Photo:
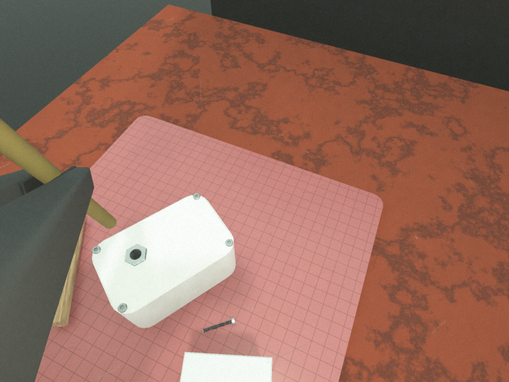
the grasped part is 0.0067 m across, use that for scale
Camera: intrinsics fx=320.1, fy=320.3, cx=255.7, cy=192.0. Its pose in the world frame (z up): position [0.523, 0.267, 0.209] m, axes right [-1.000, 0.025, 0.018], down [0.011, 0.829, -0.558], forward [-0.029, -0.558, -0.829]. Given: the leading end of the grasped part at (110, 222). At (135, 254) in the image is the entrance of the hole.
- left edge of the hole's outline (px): (129, 254)
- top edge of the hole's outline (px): (136, 248)
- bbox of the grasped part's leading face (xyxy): [103, 216, 116, 228]
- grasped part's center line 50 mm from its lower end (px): (70, 191)
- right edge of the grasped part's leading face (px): (116, 222)
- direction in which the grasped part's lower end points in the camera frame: [-0.12, 0.33, 0.94]
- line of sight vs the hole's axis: 30 deg
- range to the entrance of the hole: 22.8 cm
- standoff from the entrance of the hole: 46.2 mm
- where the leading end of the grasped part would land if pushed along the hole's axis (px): (135, 256)
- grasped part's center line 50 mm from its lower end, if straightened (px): (65, 163)
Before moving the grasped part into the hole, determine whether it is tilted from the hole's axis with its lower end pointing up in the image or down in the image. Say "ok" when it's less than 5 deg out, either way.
up
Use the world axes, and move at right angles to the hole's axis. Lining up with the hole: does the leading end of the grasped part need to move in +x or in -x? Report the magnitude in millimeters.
+x, 0.3 mm
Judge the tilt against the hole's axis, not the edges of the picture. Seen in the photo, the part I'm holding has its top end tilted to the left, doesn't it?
No
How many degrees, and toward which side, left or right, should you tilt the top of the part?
6 degrees, left
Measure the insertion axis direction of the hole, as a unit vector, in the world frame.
[0.00, 0.00, -1.00]
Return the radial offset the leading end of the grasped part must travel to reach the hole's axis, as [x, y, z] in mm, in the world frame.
[0.3, -1.6, 0.0]
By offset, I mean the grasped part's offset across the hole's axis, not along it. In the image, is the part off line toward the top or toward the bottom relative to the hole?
Toward the bottom
